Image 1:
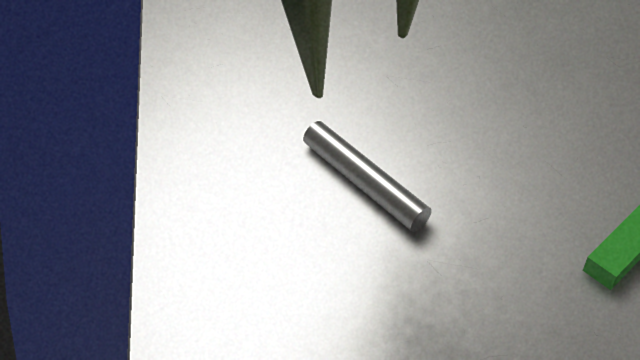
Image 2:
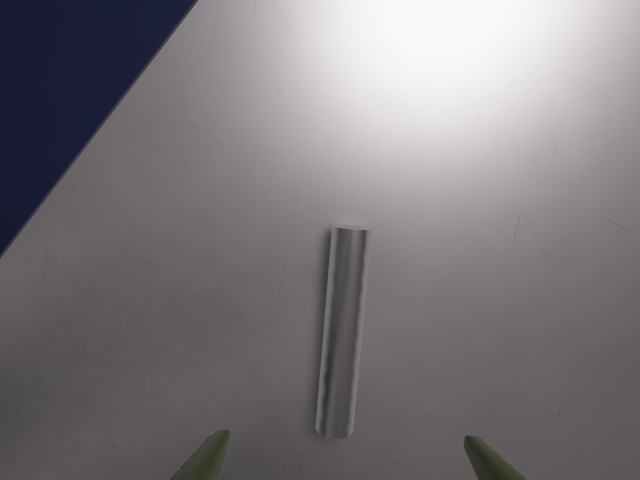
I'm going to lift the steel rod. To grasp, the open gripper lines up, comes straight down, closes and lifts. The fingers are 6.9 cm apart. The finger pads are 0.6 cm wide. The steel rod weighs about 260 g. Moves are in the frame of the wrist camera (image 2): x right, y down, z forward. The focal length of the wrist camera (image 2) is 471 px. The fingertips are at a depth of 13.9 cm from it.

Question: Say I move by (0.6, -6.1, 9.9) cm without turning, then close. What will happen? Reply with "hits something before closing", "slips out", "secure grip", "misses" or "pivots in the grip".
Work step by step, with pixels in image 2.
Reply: Open fingertips: (278, 233) and (415, 237)
Their height above the table: 0.6 cm
Way in: clear.
The fingers overlap it by 1.4 cm from their tips.
Width at the pads: 1.9 cm
Once gripped, the pads press on it head-on.
Weight: about 260 g
Center of mass: (342, 330), 4.9 cm horizontally from the middle of where it's gripped
The pads can hold that.
Answer: secure grip

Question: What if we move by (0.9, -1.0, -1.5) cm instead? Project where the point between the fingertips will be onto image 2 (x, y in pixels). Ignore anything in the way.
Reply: (384, 424)

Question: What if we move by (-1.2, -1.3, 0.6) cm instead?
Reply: (308, 389)

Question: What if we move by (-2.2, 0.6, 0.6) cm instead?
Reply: (274, 450)
